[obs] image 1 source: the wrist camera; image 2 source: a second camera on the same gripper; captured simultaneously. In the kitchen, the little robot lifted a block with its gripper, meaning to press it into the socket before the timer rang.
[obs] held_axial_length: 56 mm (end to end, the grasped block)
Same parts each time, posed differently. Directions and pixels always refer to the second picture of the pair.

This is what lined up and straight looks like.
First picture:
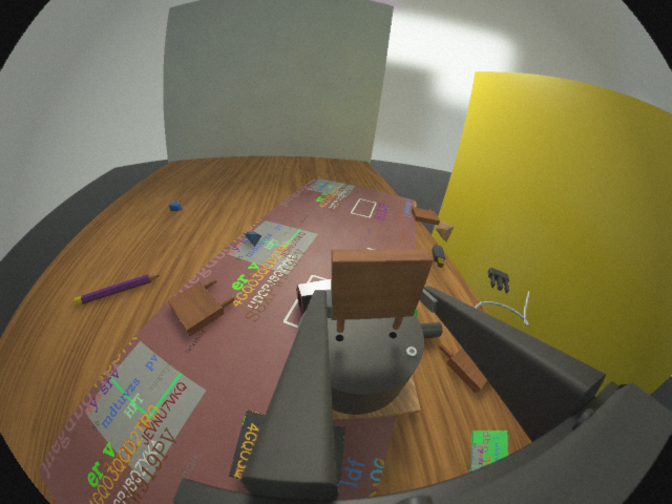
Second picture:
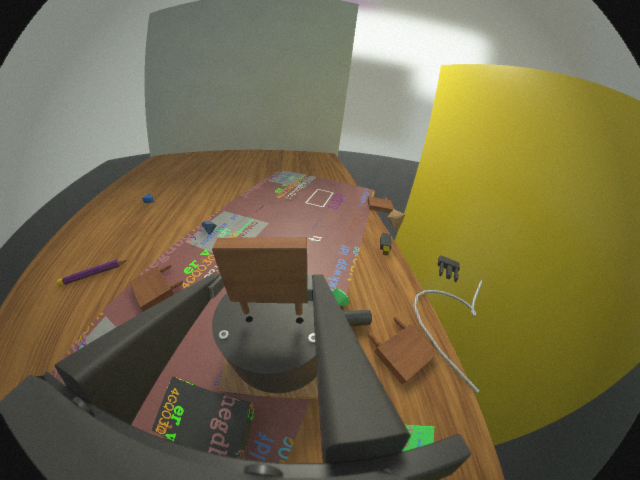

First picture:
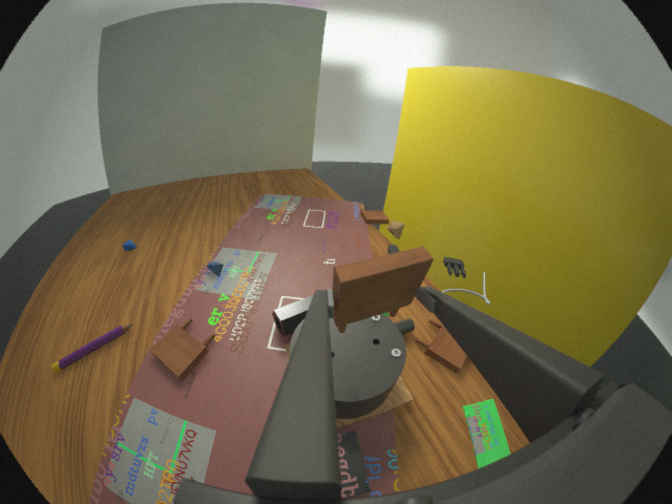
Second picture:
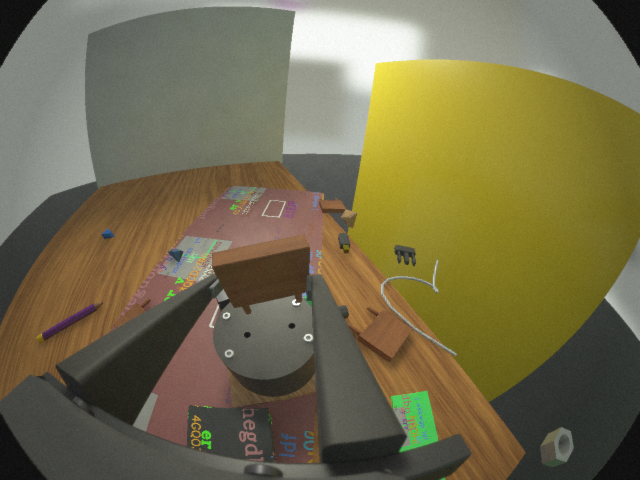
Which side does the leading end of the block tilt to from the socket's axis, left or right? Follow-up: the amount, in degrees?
right, 2°
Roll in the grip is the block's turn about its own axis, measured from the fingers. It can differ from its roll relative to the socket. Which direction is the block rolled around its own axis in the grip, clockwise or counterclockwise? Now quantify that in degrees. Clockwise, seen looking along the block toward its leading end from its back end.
counterclockwise, 16°
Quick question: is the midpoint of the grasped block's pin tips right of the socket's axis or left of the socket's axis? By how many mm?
right, 6.8 mm
